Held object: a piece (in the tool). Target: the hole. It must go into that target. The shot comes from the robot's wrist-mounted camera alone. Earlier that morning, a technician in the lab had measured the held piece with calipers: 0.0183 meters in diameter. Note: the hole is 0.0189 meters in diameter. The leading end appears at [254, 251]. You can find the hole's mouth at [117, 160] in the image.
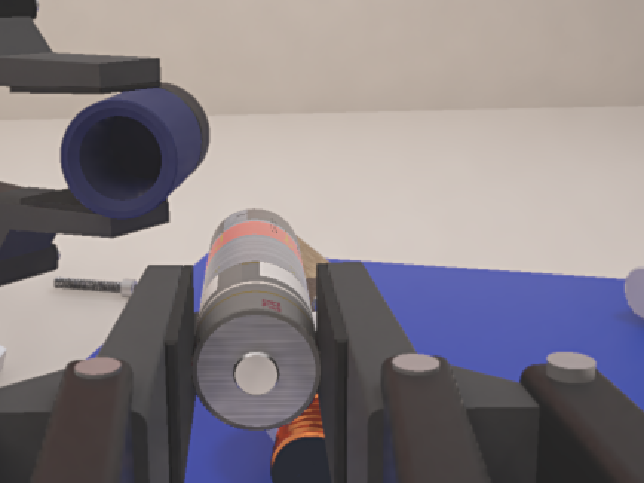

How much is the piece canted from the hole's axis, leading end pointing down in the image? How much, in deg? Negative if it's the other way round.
0
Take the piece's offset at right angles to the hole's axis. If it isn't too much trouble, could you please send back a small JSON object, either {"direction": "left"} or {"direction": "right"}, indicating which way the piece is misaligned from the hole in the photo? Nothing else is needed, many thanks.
{"direction": "right"}
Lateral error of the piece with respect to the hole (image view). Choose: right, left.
Right
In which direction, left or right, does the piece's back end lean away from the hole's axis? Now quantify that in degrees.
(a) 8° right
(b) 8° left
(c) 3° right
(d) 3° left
a
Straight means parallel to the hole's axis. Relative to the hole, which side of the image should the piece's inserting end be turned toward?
Right
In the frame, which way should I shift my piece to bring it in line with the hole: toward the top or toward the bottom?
top
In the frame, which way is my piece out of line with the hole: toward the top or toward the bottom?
bottom
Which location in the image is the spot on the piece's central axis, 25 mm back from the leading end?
[254, 287]
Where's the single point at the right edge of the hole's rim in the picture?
[159, 161]
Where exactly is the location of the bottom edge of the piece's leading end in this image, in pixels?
[254, 294]
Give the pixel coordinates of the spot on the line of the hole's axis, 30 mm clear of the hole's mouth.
[76, 186]
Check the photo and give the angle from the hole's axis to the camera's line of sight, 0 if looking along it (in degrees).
18°
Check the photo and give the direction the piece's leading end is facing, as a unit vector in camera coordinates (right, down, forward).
[0.02, -0.23, 0.97]
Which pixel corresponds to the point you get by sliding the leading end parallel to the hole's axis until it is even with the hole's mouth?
[262, 234]
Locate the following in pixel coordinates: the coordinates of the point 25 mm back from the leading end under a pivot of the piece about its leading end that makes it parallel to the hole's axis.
[236, 287]
